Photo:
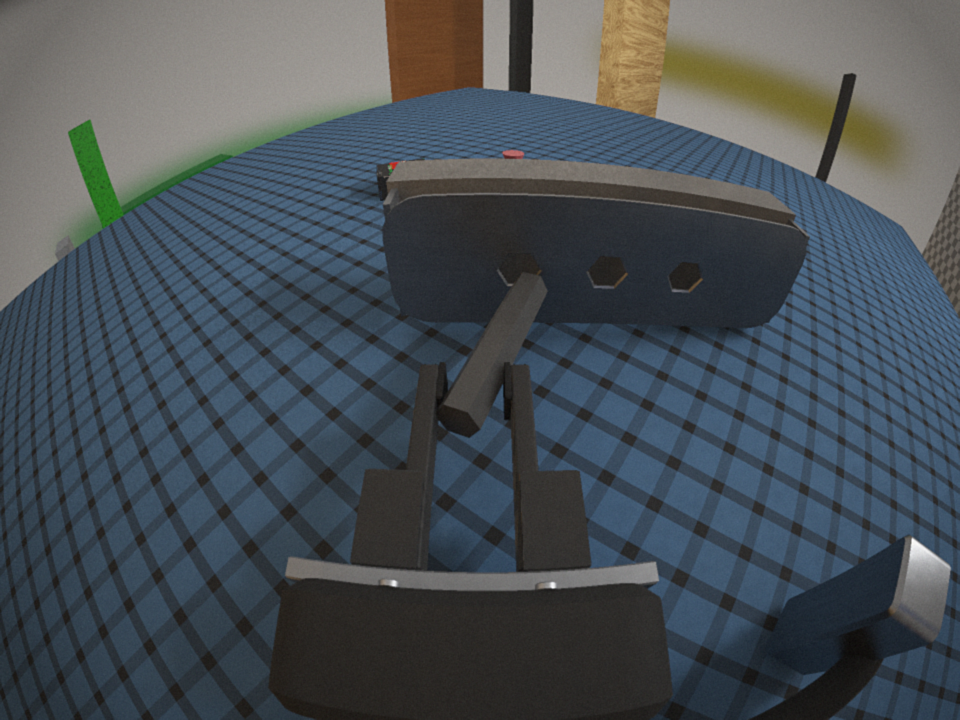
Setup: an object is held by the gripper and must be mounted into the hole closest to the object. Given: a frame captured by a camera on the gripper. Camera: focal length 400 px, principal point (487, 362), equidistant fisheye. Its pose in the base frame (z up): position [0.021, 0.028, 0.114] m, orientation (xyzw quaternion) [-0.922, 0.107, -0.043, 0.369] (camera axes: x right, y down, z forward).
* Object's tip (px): (530, 286)
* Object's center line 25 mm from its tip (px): (512, 319)
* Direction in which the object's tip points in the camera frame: [0.36, -0.66, 0.65]
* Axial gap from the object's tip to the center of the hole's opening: 0.44 cm
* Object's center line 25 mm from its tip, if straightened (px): (535, 322)
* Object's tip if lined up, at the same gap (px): (519, 275)
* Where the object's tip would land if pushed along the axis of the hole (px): (529, 281)
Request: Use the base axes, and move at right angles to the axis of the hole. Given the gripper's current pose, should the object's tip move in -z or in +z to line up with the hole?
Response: +z
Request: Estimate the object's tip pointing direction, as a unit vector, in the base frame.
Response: [0.57, 0.82, -0.02]
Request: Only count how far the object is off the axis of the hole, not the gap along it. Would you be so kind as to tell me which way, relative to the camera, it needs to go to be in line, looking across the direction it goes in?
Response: Toward the camera
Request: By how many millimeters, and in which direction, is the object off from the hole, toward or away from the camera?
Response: 6.8 mm away from the camera
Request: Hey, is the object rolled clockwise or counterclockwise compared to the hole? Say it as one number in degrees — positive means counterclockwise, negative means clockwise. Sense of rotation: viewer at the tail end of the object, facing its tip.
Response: 0
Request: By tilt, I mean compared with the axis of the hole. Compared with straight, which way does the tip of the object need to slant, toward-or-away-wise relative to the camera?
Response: Toward the camera
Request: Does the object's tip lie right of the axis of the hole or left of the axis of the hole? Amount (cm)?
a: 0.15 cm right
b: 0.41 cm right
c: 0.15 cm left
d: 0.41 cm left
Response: b
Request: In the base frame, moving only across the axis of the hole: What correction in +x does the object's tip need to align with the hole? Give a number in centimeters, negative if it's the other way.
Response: -0.50
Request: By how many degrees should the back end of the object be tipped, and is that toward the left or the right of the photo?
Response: 21°, toward the right.
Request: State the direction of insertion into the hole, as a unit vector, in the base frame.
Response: [0.23, 0.97, 0.00]
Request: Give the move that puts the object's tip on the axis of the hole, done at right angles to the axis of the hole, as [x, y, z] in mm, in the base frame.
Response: [-5.0, 1.2, 6.1]
